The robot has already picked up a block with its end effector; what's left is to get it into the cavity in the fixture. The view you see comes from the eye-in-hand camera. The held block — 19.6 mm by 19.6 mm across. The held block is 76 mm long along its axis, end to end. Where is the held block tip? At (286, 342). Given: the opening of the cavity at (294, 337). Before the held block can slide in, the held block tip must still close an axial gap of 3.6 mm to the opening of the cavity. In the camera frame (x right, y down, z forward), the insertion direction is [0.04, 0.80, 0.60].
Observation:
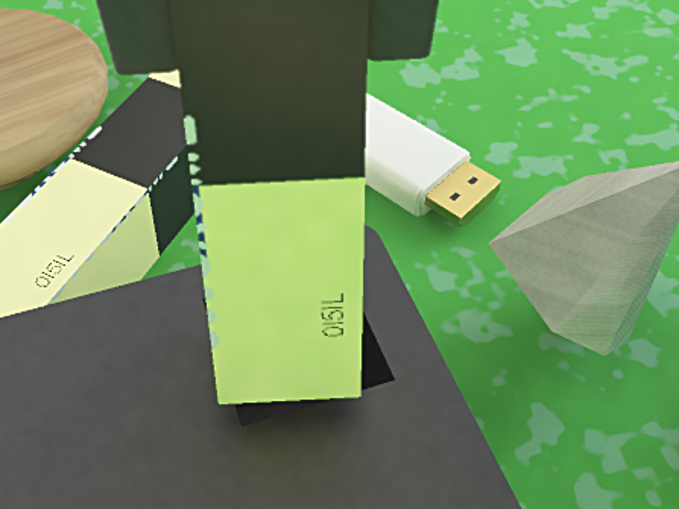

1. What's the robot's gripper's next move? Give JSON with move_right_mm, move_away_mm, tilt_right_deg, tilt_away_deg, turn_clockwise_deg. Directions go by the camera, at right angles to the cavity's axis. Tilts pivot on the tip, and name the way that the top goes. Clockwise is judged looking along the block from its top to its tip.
{"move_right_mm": 1.2, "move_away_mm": 3.4, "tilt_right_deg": 0, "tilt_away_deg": -2, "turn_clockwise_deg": -15}
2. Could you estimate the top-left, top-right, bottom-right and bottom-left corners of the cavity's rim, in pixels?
(202, 298), (340, 261), (395, 380), (241, 426)
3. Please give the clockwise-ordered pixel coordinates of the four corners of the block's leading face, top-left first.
(220, 293), (346, 286), (360, 398), (218, 405)
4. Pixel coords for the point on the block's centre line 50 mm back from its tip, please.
(272, 68)
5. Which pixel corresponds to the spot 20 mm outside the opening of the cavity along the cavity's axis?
(290, 249)
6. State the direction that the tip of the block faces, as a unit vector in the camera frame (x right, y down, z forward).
[0.04, 0.82, 0.58]
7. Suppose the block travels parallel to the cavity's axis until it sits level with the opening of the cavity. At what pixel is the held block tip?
(287, 357)
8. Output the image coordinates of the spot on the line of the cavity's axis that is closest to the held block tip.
(293, 322)
